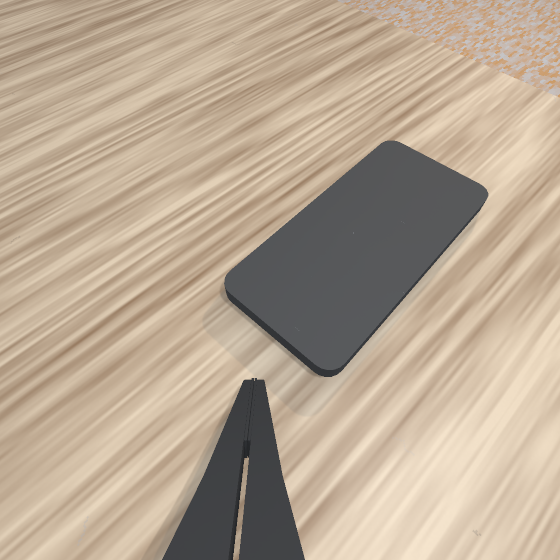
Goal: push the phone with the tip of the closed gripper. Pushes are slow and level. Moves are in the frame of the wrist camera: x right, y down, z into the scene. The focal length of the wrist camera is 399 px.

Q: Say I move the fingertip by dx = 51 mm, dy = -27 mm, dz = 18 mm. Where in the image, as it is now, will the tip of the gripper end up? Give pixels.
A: [369, 314]

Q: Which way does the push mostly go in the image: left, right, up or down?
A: right

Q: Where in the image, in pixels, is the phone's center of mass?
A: [364, 238]

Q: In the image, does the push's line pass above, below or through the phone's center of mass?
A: Below it

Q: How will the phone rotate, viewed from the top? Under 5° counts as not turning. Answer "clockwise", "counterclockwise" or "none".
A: counterclockwise
